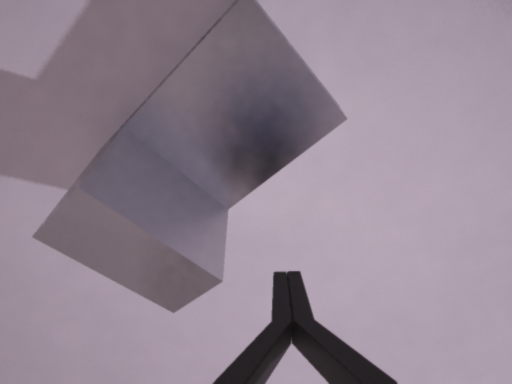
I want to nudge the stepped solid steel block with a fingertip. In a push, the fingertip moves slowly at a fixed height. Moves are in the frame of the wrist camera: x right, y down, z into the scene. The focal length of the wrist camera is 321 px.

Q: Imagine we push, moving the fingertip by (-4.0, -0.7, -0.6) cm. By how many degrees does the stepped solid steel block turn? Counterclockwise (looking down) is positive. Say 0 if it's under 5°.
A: -19
